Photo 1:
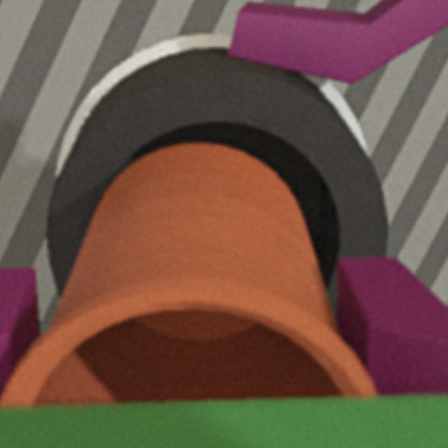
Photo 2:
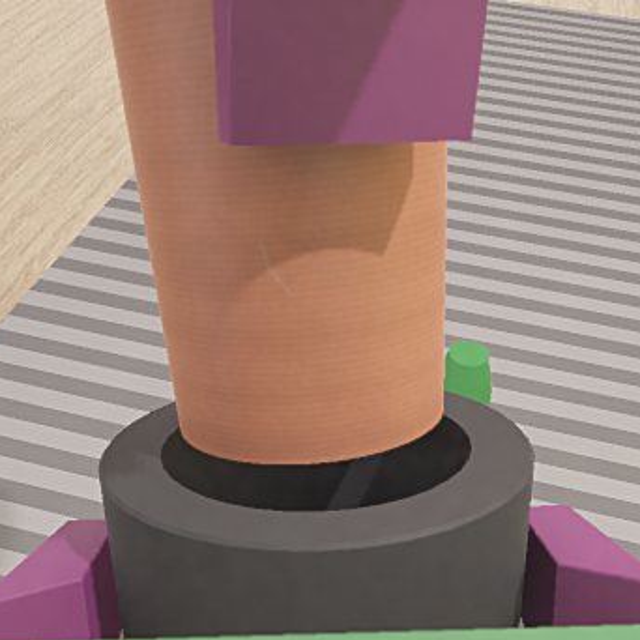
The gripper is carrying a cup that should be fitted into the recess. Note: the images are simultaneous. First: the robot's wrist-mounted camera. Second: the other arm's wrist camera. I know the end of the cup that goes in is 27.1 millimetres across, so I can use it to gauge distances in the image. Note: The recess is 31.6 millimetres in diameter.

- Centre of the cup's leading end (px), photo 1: [198, 247]
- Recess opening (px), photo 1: [216, 242]
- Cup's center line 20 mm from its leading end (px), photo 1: [195, 317]
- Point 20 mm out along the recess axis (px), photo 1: [221, 303]
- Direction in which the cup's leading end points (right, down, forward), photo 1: [0.04, -0.38, 0.92]
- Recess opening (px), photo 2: [315, 442]
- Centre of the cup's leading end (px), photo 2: [311, 412]
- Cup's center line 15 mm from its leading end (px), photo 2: [299, 265]
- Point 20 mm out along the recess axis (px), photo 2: [309, 241]
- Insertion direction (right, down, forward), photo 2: [0.03, 0.90, 0.44]
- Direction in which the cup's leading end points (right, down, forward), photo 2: [0.08, 0.90, 0.43]
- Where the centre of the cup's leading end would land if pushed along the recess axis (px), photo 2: [312, 434]
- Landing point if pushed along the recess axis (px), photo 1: [197, 241]
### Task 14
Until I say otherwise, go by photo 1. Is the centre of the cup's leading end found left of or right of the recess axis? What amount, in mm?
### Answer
2 mm left
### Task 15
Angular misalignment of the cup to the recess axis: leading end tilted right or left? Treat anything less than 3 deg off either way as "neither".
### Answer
neither
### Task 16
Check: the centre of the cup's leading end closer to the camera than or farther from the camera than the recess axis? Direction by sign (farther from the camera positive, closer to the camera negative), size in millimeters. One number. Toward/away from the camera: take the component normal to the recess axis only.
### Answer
0
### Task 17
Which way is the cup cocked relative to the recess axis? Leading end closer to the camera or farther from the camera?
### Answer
Closer
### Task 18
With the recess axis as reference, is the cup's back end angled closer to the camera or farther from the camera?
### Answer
Farther
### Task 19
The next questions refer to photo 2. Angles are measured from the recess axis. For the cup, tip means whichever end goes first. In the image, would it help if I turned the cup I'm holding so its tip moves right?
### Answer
No
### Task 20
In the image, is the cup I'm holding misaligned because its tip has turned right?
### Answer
Yes
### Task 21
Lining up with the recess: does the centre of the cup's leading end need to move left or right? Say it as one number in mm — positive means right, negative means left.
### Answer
0
